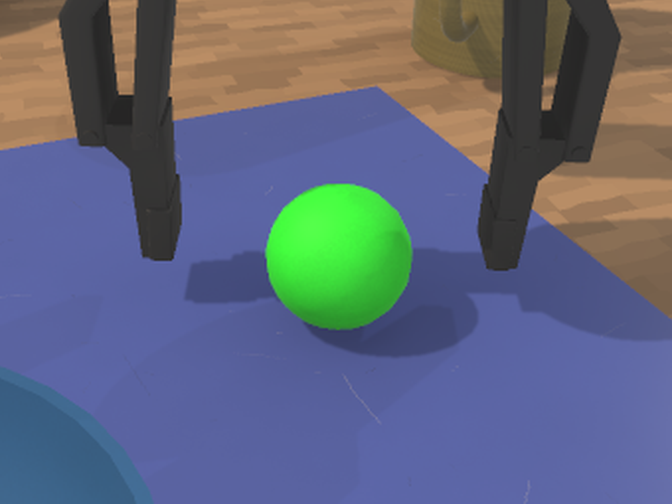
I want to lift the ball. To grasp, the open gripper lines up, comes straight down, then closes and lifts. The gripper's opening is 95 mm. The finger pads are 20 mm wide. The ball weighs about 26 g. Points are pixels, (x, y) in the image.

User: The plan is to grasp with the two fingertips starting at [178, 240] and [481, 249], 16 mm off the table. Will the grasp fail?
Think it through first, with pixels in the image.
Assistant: Way in: clear.
The fingers overlap it by 27 mm from their tips.
Width at the pads: 42 mm
Once gripped, the pads press on it about 10° from head-on.
Weight: about 26 g
Center of mass: [339, 256], 13 mm horizontally from the middle of where it's gripped
The pads can hold that.
Answer: No
